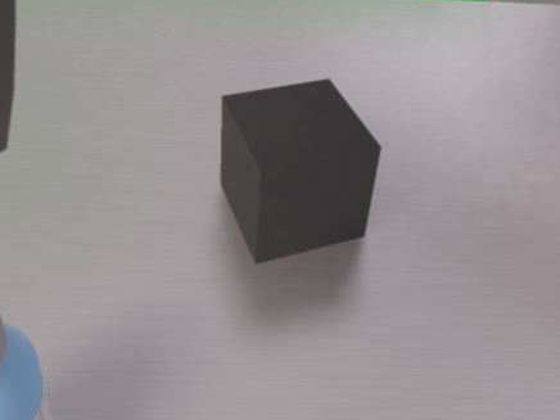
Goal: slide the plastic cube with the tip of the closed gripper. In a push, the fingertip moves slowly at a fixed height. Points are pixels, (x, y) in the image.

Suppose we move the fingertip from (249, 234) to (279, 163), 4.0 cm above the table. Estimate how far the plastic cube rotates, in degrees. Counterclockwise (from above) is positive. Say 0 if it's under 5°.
-11
